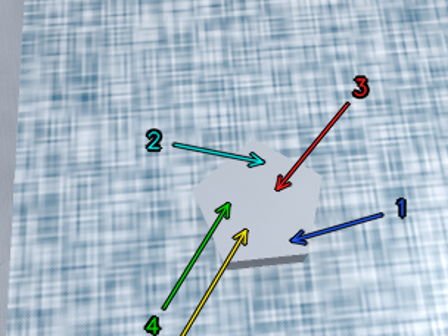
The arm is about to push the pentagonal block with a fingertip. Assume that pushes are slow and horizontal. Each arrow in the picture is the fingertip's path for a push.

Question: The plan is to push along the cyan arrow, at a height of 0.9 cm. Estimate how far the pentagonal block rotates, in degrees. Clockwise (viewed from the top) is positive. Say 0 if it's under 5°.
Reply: 33
